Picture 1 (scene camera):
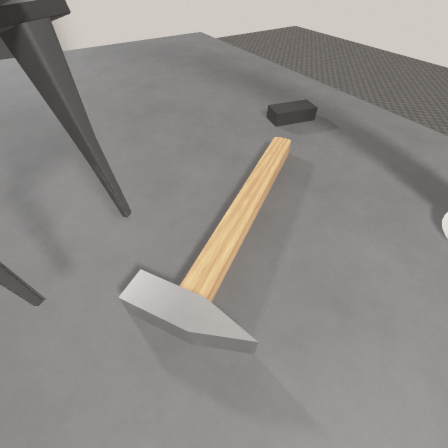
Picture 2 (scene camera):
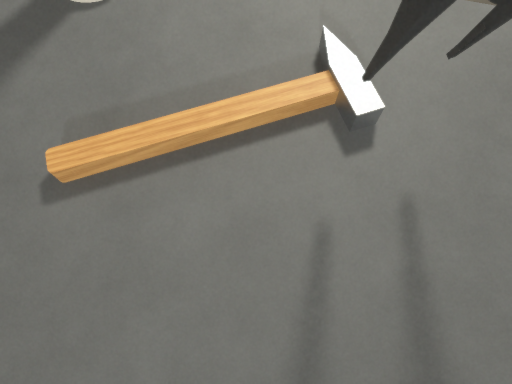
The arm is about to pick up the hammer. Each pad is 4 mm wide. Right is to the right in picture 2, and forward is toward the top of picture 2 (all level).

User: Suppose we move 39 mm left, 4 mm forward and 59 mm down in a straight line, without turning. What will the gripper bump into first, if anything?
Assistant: The hammer
